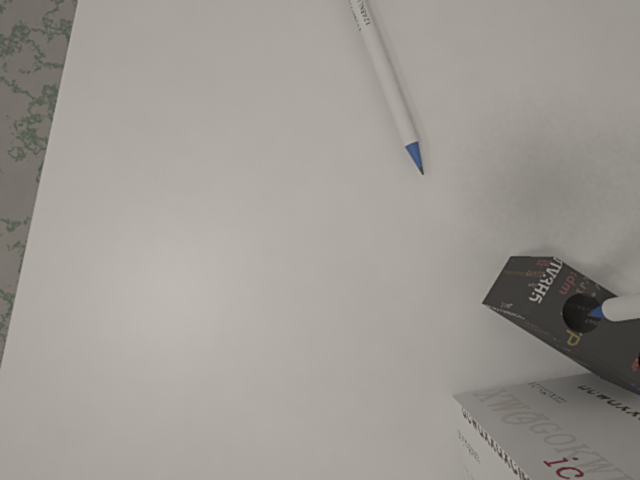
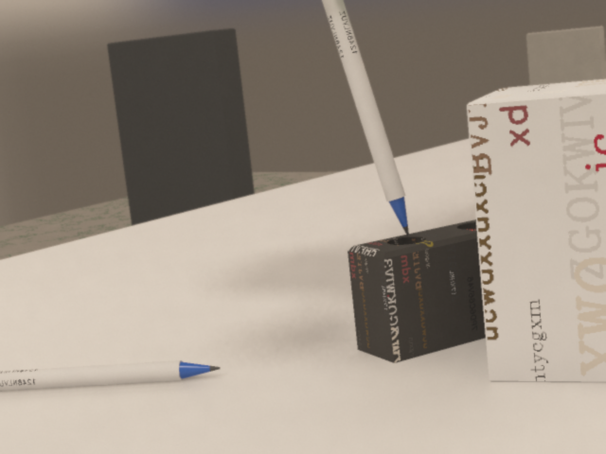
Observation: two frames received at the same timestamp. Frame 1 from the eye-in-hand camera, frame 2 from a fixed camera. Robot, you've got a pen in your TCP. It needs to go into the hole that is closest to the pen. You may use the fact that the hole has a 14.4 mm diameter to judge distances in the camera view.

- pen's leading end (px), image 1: (588, 314)
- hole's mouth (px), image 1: (582, 313)
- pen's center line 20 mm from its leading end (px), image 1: (624, 307)
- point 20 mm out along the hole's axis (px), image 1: (618, 321)
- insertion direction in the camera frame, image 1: [-0.01, 0.02, 1.00]
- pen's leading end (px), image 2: (408, 235)
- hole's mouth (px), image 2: (406, 240)
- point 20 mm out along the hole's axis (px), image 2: (401, 187)
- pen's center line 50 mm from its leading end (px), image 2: (366, 105)
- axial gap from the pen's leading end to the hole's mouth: 2 mm
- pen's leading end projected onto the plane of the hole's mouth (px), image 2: (408, 240)
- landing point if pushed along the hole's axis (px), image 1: (585, 313)
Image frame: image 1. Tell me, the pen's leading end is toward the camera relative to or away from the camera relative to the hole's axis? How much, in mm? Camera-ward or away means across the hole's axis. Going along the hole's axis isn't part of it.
away, 1 mm
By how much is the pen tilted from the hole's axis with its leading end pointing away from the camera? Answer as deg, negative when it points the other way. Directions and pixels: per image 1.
+3
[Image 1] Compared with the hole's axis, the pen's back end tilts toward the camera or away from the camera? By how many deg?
toward, 3 degrees
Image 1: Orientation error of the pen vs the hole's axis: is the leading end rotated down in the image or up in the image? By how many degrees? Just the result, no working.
down, 13 degrees
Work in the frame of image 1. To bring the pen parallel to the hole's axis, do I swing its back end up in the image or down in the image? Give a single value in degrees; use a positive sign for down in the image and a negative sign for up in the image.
+13
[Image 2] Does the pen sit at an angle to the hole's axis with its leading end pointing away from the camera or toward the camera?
toward
